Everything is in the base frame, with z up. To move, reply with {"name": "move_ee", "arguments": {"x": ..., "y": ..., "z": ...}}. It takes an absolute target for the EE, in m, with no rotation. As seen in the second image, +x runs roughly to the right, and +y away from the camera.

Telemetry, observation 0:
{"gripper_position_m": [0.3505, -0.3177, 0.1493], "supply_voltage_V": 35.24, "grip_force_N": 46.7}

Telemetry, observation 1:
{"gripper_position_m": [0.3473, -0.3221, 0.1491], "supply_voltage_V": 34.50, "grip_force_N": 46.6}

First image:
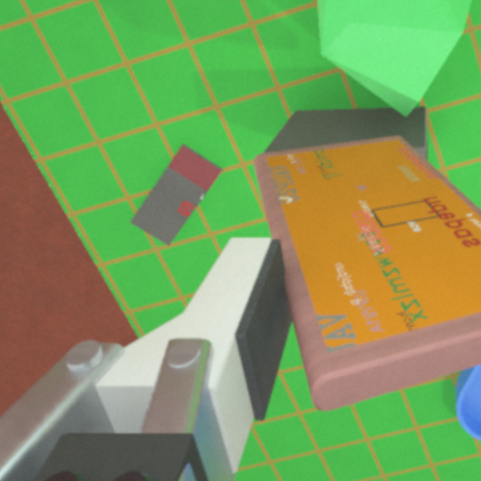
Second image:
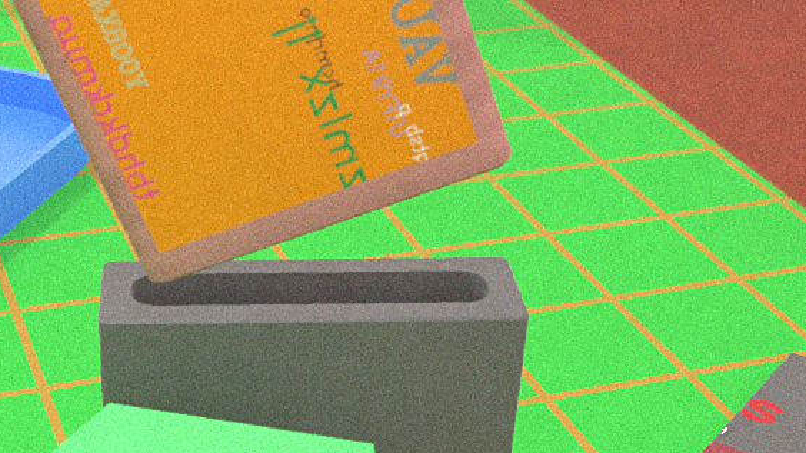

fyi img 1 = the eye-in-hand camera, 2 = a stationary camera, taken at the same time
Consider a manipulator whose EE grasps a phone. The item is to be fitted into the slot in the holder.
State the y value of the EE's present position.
-0.3221 m
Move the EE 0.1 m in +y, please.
{"name": "move_ee", "arguments": {"x": 0.3473, "y": -0.2221, "z": 0.1491}}
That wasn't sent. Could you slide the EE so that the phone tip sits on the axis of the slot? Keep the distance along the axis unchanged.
{"name": "move_ee", "arguments": {"x": 0.3469, "y": -0.3058, "z": 0.1491}}
